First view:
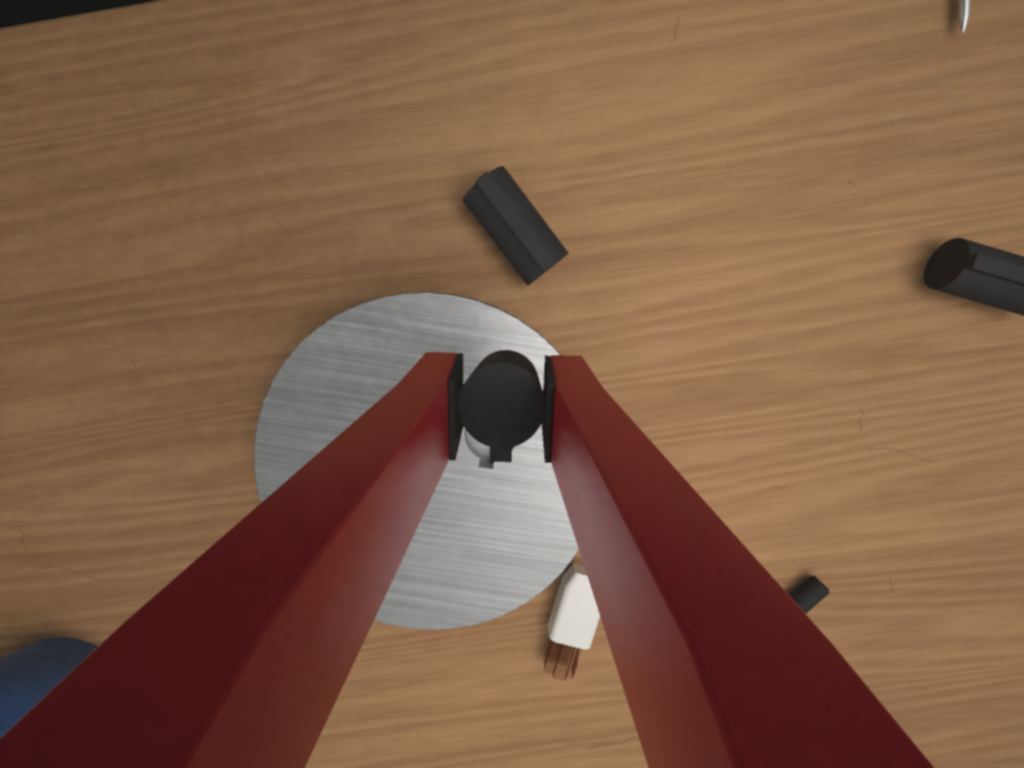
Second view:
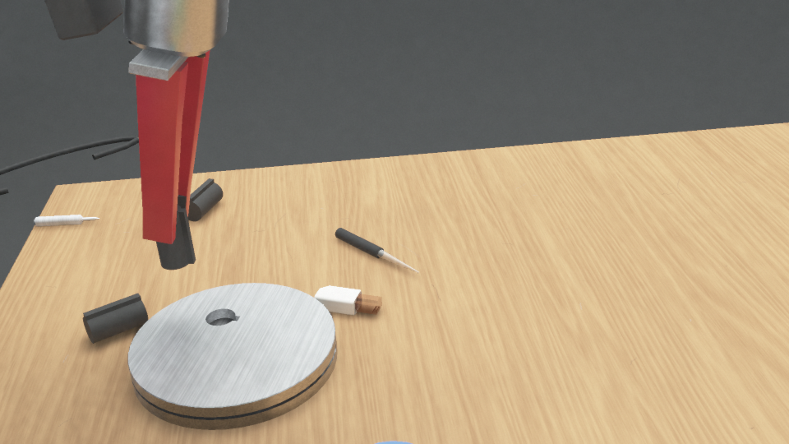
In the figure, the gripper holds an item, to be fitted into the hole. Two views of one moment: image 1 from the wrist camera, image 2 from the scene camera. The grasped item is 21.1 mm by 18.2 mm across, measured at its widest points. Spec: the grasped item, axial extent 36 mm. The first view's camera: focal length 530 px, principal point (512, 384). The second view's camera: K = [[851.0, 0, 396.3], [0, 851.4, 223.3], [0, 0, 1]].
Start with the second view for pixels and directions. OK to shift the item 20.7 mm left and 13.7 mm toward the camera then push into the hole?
No. That move goes the wrong way. Twist the item 7 degrees clockwise, as seen from its rear end. Shift the item 20.7 mm right and 13.7 mm toward the camera. Then push it straight in.
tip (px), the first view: (506, 382)
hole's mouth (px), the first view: (490, 434)
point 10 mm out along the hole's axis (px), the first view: (489, 442)
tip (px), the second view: (175, 262)
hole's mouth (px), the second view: (220, 317)
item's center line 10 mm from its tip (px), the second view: (173, 248)
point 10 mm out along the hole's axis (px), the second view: (218, 304)
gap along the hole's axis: 37.4 mm
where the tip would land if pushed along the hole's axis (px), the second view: (185, 312)
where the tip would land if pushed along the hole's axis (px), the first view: (508, 367)
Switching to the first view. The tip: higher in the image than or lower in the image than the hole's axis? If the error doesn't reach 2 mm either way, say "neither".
higher
